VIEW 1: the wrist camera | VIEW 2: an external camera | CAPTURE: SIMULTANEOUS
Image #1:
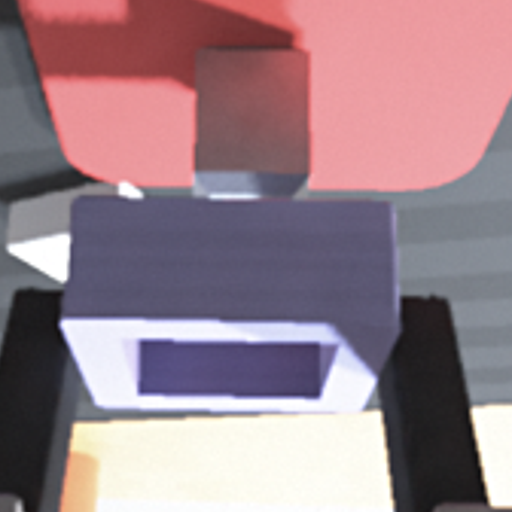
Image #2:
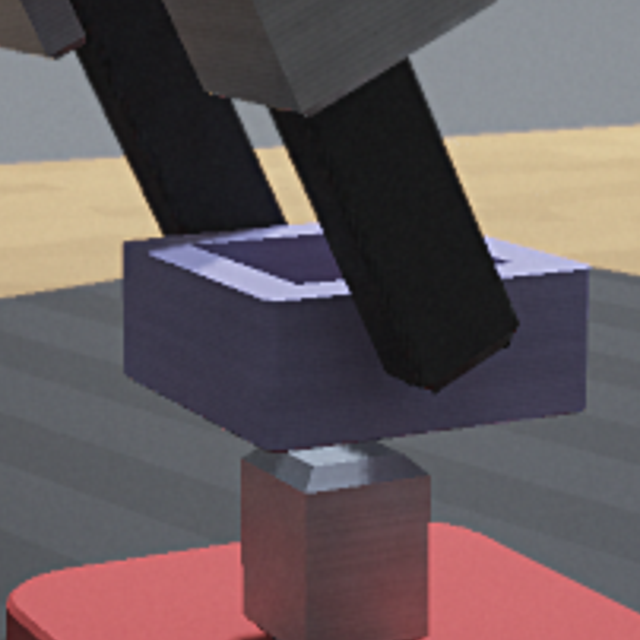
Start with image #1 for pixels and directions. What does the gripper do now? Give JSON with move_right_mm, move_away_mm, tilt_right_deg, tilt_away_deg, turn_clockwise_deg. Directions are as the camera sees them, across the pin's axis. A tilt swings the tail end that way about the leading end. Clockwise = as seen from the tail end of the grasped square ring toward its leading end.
{"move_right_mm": 2.2, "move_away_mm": -0.1, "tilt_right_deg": 0, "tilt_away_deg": 0, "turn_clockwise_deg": 0}
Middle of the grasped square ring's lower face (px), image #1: (231, 260)
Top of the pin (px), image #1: (250, 213)
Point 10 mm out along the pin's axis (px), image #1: (249, 289)
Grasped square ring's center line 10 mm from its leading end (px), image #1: (230, 338)
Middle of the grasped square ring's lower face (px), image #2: (346, 392)
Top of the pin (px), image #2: (334, 447)
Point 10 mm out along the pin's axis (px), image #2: (334, 351)
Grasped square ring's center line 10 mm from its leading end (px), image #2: (346, 294)
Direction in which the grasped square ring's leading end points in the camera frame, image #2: [0.01, 0.98, 0.22]
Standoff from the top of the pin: 6.2 mm
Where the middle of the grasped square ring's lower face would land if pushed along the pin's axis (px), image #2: (345, 452)
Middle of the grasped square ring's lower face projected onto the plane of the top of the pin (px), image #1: (232, 214)
